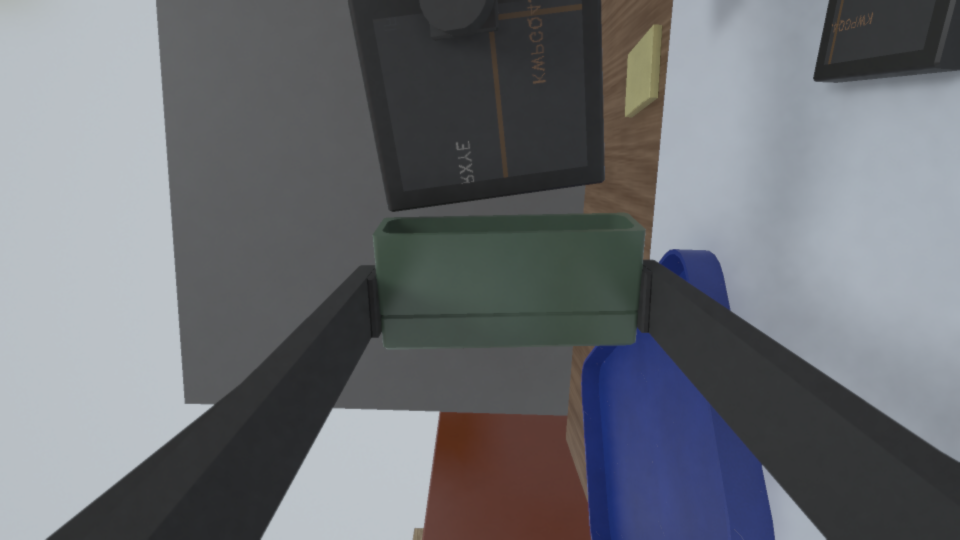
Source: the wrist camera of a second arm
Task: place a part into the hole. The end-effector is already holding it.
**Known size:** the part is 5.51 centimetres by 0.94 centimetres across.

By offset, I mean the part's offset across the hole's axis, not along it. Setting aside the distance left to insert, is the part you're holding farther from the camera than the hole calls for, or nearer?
Farther
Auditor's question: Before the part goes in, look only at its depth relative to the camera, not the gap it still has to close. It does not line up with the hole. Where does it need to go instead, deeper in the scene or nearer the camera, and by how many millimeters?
Nearer the camera, 9.9 mm
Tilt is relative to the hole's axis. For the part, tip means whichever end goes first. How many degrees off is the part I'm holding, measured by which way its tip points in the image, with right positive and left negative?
5°
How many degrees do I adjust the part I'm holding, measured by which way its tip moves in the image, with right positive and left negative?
-5°
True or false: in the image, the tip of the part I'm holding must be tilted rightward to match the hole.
False
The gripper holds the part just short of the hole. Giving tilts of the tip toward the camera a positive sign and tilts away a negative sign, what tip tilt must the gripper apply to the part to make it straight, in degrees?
+4°
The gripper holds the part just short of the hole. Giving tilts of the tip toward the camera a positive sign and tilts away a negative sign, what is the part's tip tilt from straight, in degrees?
-4°
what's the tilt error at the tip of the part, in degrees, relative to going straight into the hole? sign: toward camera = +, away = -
-4°
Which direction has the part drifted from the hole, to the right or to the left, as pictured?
It has drifted to the left.
